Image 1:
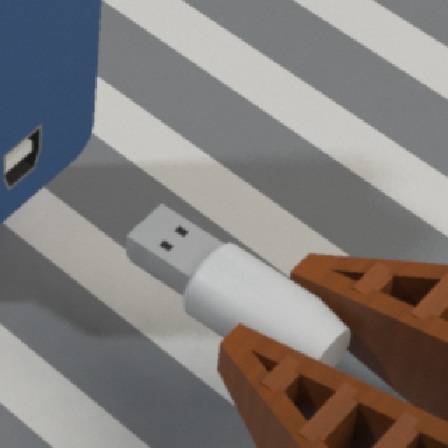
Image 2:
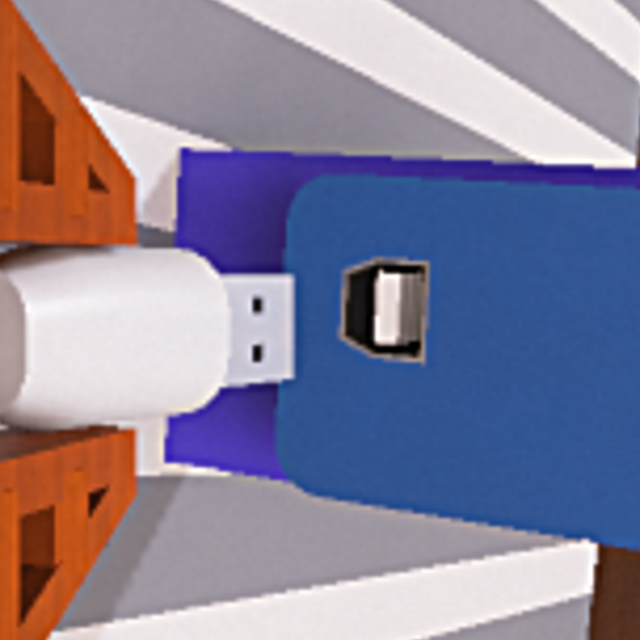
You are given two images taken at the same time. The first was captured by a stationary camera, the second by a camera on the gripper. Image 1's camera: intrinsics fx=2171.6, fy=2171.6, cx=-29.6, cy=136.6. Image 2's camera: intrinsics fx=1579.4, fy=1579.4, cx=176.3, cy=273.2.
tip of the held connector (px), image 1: [142, 234]
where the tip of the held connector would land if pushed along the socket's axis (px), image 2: [371, 311]
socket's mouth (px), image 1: [22, 159]
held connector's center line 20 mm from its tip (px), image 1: [251, 305]

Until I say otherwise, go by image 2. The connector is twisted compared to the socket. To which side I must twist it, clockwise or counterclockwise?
Clockwise

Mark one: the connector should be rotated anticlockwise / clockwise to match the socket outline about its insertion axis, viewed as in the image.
clockwise
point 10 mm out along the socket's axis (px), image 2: [336, 314]
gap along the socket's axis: 23 mm
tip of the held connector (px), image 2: [253, 326]

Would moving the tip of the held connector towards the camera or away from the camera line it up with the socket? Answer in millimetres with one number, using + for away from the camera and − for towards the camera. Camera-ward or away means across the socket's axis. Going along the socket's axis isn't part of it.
-1
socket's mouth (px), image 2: [383, 308]

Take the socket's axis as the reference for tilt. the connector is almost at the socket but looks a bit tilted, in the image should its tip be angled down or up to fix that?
its tip should be angled up.

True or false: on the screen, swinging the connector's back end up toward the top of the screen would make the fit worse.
True
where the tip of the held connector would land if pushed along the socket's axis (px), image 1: [23, 164]

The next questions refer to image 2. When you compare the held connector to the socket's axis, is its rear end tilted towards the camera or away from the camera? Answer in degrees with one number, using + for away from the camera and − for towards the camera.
+1
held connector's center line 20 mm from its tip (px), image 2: [107, 334]
